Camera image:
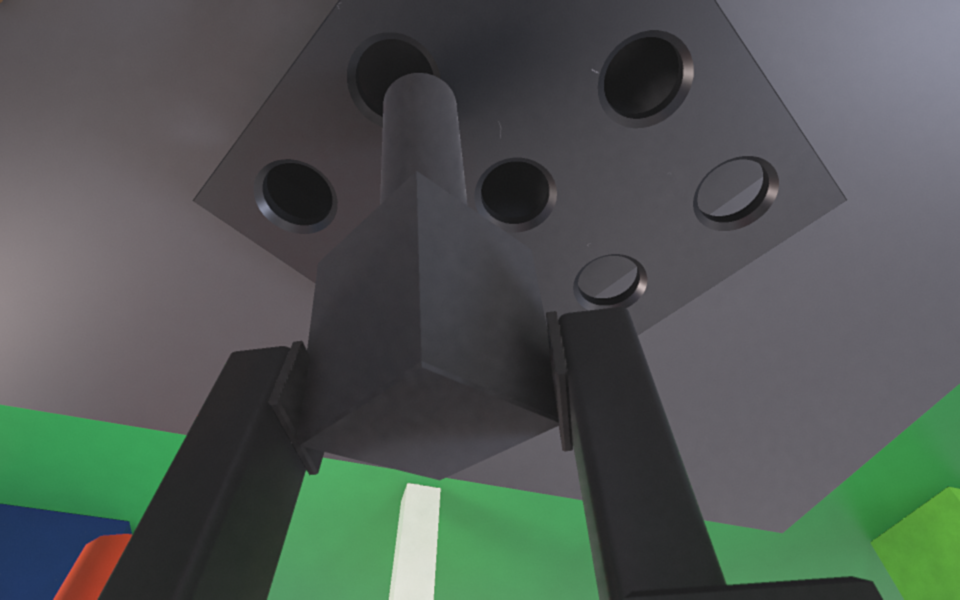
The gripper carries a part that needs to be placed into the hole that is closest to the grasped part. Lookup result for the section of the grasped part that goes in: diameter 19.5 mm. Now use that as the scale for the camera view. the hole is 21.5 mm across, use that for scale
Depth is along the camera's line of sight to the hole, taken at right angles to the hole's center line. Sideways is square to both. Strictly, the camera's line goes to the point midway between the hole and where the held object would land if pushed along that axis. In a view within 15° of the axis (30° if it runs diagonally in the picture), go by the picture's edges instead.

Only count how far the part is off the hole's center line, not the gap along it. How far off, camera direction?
1.6 mm too far from the camera.
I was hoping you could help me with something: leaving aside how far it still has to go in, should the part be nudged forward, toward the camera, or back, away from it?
forward
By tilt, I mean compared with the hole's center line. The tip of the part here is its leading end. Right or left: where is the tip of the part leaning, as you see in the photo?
left
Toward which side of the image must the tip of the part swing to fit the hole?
Right
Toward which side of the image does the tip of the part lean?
Left
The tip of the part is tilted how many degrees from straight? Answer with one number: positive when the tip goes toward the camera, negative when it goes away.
+12°
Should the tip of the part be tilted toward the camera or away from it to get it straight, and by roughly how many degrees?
Away from the camera, 12°
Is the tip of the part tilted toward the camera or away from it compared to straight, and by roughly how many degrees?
Toward the camera, 12°
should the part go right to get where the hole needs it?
no
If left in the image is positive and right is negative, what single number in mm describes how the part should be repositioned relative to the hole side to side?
+8.4 mm
